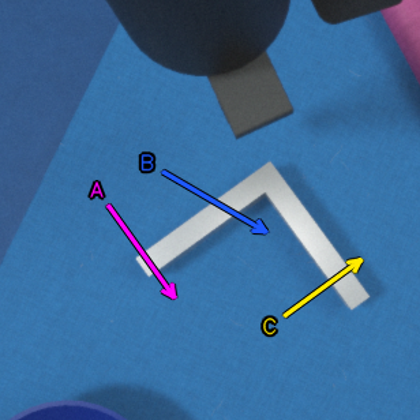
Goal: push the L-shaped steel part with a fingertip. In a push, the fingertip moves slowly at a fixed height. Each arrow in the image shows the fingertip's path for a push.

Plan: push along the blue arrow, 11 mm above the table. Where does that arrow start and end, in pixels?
From [163, 172] to [265, 231]

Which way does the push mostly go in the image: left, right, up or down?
right

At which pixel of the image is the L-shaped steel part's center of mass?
[260, 231]

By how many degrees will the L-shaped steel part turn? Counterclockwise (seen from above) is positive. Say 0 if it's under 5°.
0
